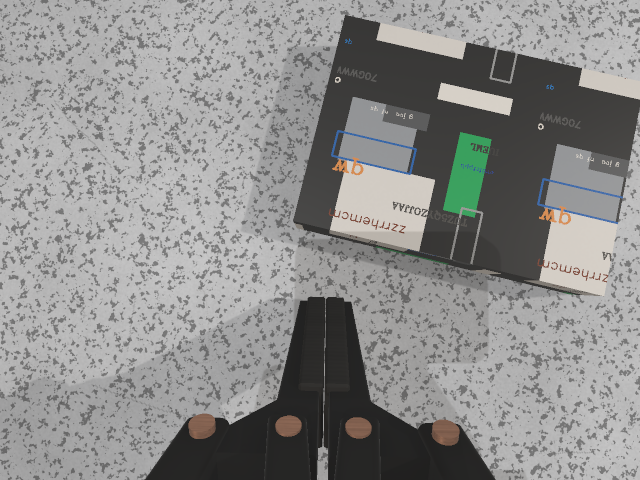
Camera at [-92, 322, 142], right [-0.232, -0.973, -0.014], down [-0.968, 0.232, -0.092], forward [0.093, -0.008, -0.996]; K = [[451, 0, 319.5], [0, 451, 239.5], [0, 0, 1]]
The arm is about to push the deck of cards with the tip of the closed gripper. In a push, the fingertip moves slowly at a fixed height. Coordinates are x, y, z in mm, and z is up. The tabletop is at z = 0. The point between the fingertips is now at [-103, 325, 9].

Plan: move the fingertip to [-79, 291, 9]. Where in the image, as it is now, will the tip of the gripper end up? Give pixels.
[418, 213]

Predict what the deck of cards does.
It slides along with almost no turn.

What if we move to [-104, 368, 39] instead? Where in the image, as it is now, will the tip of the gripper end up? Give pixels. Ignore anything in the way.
[137, 382]
